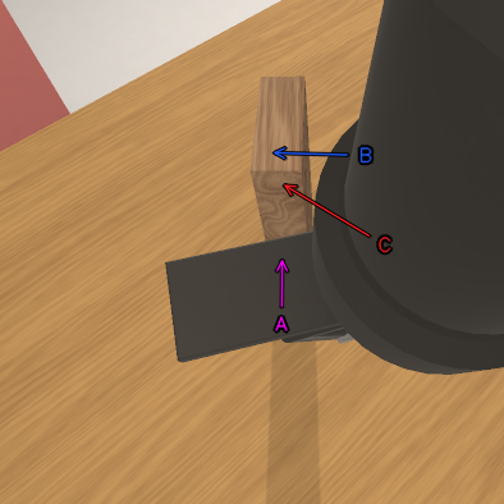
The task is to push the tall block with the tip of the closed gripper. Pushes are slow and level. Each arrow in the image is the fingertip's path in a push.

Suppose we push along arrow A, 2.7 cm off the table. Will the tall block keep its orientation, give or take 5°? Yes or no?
Yes
